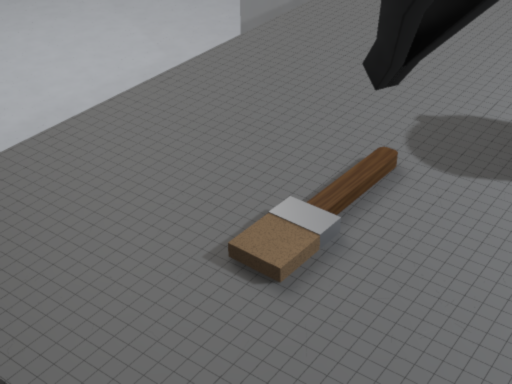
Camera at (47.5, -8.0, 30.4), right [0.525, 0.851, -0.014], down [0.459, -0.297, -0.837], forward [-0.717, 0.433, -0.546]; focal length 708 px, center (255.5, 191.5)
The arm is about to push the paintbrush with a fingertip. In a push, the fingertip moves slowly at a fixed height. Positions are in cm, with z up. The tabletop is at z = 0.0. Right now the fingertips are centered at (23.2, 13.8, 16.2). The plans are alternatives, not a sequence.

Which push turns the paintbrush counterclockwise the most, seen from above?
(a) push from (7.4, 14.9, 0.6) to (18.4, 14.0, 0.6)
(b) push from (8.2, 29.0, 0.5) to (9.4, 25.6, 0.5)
(a)
